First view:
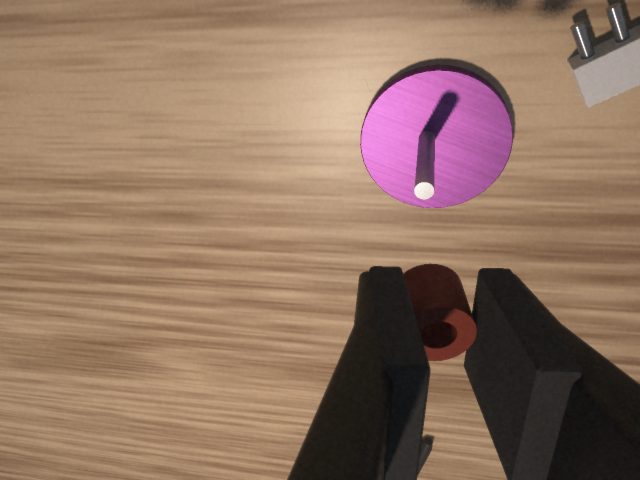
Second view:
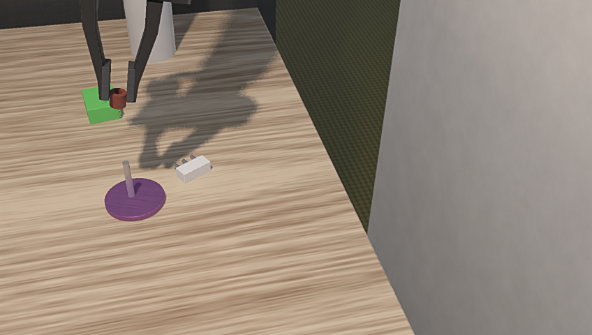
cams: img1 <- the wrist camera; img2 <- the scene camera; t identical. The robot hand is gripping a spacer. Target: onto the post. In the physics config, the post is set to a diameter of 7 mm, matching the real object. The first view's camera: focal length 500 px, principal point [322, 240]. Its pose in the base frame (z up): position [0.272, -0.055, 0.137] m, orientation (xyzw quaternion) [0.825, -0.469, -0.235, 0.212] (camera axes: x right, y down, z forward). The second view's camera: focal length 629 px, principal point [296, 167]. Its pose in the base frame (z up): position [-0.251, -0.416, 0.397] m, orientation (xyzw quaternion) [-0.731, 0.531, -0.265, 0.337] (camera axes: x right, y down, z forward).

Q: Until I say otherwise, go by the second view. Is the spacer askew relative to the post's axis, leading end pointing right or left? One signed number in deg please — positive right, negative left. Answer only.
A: -10

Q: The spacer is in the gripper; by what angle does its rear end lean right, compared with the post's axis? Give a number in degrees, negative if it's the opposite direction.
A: 10

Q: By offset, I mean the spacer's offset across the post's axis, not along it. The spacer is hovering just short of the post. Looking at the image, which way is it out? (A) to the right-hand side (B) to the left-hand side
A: A

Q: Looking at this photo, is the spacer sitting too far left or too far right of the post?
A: It's sitting too far right.

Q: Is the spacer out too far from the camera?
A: Yes
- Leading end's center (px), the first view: [427, 289]
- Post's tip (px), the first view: [424, 190]
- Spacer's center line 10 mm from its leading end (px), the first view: [434, 318]
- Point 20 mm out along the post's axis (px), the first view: [422, 220]
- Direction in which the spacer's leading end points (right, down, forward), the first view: [0.02, -0.57, 0.82]
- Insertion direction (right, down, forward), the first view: [0.19, -0.57, 0.80]
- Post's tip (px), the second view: [125, 162]
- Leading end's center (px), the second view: [117, 105]
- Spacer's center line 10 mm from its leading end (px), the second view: [118, 96]
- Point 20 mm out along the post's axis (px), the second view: [122, 147]
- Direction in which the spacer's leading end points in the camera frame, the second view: [-0.20, 0.79, 0.59]
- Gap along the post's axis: 66 mm
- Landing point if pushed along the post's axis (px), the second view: [126, 156]
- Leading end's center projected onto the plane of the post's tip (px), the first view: [430, 166]
